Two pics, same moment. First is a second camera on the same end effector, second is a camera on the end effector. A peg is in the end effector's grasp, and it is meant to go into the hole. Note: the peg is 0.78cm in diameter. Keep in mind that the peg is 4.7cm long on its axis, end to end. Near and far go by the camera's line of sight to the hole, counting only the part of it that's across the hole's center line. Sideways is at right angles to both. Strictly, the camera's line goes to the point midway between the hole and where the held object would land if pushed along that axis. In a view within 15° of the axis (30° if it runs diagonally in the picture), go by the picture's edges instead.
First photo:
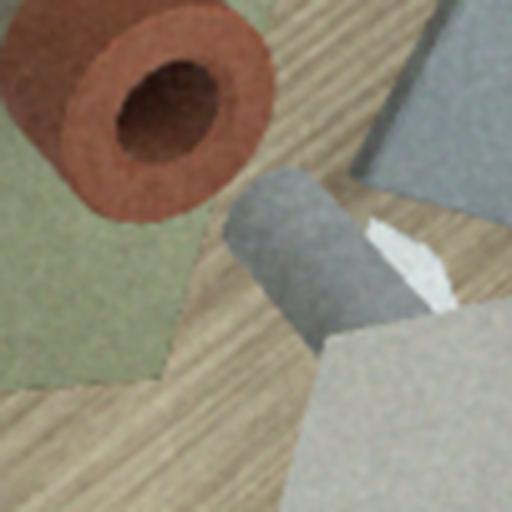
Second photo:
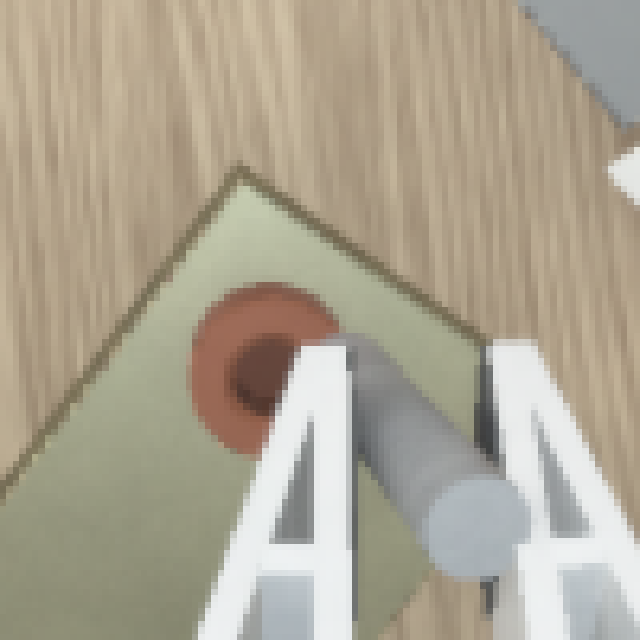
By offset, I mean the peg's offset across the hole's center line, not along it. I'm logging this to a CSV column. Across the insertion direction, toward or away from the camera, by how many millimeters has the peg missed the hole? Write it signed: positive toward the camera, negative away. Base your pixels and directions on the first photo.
-7
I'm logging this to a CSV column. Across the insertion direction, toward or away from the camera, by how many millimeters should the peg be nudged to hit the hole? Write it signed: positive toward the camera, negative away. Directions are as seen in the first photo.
7
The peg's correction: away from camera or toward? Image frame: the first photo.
Toward the camera.
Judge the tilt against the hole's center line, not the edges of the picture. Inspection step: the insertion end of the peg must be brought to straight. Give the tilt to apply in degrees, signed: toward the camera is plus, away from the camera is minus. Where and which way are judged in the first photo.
-5.3°
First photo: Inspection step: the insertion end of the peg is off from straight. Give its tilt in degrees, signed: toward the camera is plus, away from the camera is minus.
5.3°
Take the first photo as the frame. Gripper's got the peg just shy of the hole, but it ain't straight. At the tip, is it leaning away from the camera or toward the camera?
Toward
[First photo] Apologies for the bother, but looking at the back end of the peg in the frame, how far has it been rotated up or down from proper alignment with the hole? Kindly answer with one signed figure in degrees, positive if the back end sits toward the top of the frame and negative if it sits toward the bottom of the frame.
-3.4°
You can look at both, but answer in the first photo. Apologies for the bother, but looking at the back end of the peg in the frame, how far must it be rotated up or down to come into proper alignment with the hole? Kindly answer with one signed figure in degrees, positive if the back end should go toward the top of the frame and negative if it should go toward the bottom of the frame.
+3.4°
